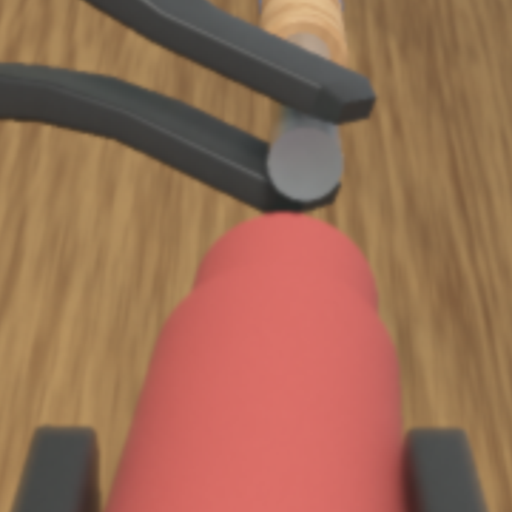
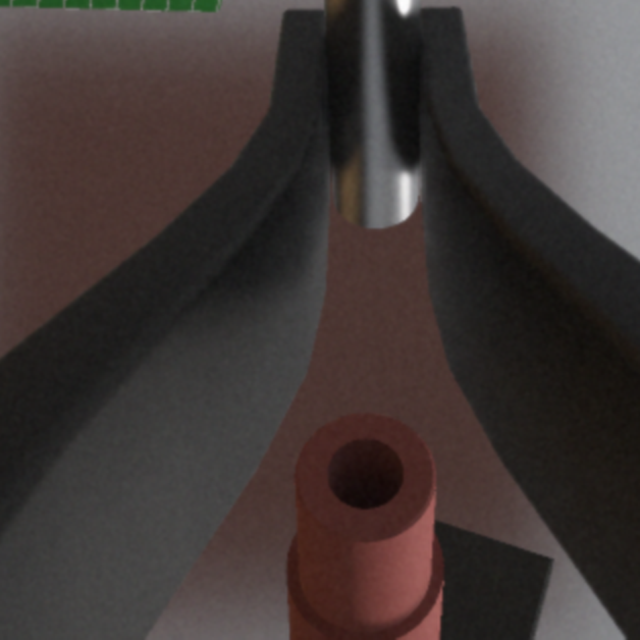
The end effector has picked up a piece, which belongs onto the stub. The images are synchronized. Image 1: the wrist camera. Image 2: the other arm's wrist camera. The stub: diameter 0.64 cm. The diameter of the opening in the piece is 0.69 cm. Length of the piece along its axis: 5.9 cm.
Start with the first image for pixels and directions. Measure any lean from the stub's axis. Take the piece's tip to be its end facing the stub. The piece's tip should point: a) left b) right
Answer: a

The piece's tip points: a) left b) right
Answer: b

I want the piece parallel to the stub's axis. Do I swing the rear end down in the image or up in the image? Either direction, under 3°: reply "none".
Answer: none

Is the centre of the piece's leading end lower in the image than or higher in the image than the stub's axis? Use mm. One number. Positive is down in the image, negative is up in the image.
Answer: 1

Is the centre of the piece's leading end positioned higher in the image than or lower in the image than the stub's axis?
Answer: Lower
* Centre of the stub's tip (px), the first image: (305, 163)
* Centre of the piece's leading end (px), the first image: (284, 302)
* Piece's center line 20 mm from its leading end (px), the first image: (271, 407)
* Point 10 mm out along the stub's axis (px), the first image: (306, 193)
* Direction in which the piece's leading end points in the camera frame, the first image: [0.04, -0.28, 0.96]
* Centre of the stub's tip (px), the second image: (375, 194)
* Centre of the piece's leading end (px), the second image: (365, 473)
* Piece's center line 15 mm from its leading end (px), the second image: (364, 561)
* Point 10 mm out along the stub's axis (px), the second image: (376, 277)
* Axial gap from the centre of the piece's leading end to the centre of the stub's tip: 37 mm
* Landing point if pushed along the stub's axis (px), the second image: (358, 207)
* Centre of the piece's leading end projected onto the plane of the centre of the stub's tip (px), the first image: (285, 172)
